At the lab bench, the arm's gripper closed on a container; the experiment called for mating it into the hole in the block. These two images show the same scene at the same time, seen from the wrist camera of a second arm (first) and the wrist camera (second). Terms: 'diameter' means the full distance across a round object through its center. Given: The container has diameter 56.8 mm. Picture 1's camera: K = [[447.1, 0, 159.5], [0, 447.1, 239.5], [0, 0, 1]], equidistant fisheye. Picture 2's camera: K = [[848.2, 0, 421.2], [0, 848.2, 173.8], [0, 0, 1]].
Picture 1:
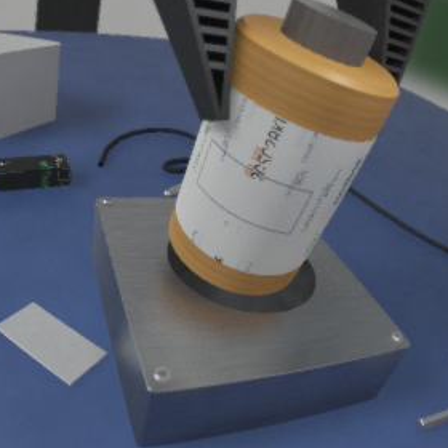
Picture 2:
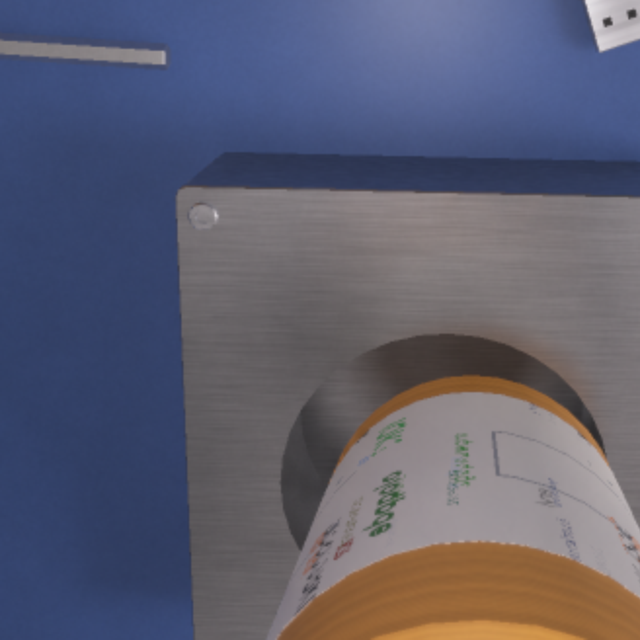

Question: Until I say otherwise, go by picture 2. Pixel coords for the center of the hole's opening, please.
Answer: [444, 487]
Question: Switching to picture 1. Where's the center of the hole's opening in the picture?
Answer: [243, 260]
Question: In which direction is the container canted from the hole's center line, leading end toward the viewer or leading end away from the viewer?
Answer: away
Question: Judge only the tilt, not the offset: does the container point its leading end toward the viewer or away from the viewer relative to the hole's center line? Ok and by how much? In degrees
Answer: 8° away
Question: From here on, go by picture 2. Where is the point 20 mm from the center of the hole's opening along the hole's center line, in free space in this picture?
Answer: [446, 551]
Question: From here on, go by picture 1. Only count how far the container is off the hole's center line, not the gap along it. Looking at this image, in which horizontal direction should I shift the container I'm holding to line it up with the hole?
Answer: To the right.
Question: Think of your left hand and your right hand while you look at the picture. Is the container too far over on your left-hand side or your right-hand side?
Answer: It's too far over on the left-hand side.
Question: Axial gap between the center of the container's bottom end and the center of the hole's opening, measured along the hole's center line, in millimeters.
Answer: 6.6 mm
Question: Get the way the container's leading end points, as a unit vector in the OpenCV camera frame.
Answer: [-0.23, 0.71, 0.67]
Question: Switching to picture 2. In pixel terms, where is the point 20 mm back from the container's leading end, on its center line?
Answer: [474, 568]
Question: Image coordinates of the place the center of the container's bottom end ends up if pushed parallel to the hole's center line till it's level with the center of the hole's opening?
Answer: [470, 497]
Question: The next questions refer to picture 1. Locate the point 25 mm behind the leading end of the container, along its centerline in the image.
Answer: [254, 199]
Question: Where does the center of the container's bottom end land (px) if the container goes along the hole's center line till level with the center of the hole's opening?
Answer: [229, 258]
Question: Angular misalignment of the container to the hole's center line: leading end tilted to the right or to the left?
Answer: left
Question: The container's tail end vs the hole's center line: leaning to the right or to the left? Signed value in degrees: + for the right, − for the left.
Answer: 8
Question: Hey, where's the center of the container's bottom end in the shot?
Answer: [233, 245]
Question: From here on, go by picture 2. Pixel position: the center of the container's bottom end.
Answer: [472, 517]
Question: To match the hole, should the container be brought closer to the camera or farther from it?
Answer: Closer
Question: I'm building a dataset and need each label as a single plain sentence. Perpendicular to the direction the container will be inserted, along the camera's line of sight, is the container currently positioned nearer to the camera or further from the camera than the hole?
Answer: It is positioned further from the camera.
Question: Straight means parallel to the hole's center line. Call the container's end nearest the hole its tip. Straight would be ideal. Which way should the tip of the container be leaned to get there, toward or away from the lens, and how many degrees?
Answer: Toward the lens, 11°
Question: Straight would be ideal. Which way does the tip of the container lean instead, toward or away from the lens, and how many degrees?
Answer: Away from the lens, 11°
